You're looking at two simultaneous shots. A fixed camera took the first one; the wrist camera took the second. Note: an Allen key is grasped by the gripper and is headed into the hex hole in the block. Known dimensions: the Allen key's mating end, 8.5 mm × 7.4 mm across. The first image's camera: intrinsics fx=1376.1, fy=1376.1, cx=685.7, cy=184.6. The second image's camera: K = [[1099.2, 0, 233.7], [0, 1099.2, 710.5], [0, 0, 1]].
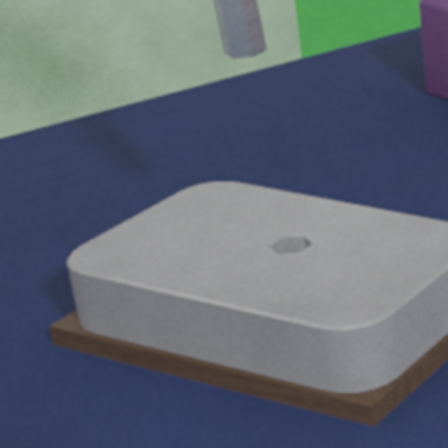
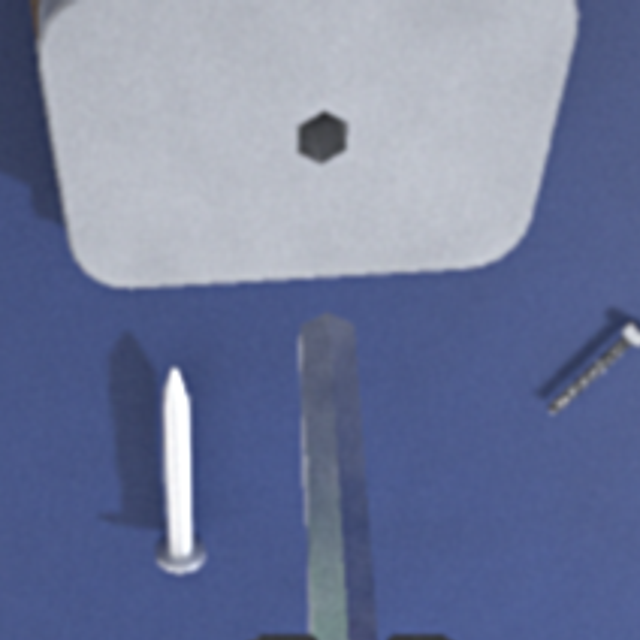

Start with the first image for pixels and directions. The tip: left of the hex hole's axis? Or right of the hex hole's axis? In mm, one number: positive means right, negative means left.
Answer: -3.5

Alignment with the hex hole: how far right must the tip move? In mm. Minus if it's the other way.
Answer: 3.5

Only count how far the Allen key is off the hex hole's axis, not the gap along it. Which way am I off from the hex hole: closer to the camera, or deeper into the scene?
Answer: Deeper into the scene.

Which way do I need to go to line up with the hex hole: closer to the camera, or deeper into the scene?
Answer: Closer to the camera.

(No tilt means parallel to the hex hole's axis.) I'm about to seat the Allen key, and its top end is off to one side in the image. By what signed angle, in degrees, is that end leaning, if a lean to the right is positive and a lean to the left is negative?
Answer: -3°

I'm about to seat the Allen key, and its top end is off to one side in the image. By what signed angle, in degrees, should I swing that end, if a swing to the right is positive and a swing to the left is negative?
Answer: 3°
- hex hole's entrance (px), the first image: (290, 245)
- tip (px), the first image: (246, 53)
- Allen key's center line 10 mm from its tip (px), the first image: (236, 5)
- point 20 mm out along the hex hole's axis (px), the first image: (278, 158)
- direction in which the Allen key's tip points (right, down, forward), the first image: [0.07, 0.91, 0.40]
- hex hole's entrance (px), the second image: (322, 138)
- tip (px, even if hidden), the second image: (326, 334)
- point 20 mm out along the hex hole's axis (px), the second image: (336, 220)
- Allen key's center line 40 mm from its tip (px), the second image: (339, 571)
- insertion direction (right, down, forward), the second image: [-0.06, -0.87, 0.50]
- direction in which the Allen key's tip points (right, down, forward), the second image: [0.00, -0.88, 0.48]
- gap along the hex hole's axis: 42.7 mm
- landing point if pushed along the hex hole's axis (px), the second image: (297, 144)
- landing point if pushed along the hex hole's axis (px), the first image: (273, 243)

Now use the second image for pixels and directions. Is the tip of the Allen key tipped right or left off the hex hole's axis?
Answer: right

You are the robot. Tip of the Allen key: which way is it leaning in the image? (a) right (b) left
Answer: a

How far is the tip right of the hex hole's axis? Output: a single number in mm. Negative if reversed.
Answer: -4.0

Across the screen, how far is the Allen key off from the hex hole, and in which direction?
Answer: 4.0 mm to the left
